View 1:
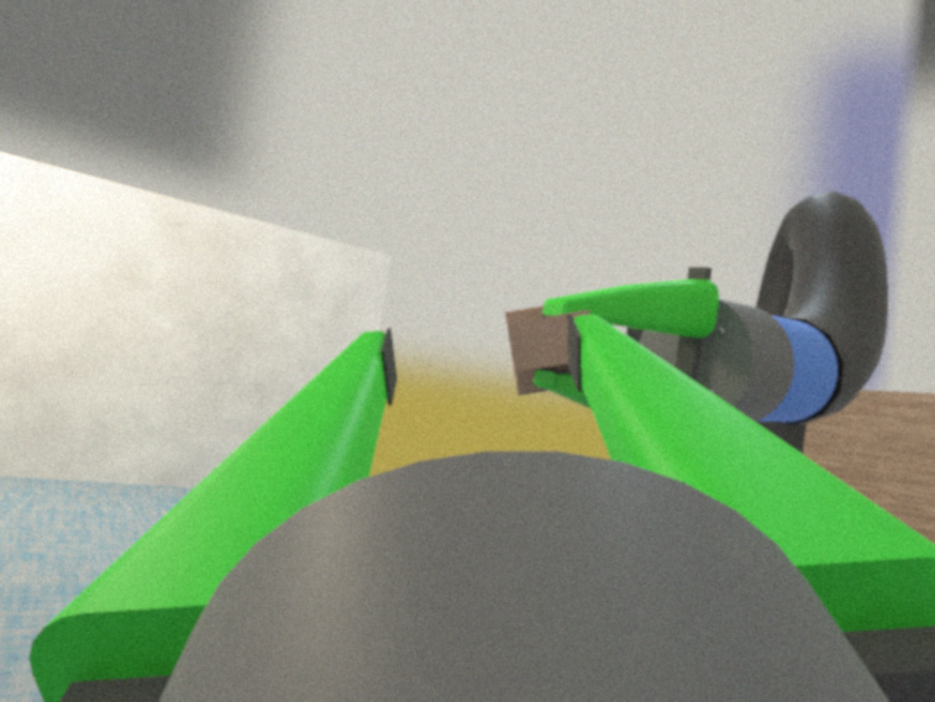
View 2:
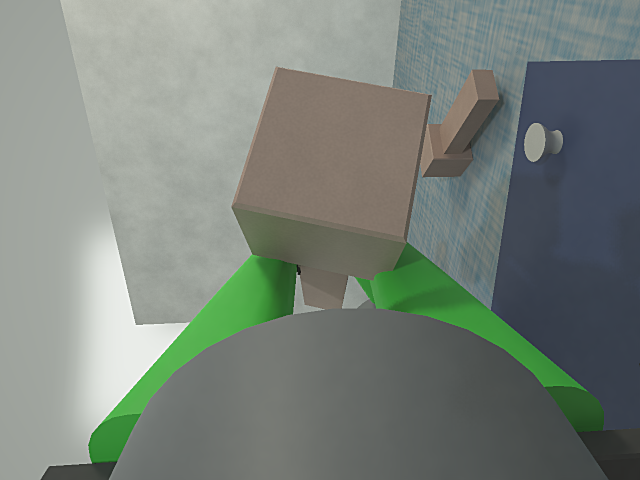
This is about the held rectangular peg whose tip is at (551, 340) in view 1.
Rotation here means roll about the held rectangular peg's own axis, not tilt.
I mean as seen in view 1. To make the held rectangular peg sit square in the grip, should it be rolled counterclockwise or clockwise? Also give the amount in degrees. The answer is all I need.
clockwise, 16°
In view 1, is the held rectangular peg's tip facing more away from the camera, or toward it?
toward
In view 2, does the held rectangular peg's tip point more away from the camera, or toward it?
away
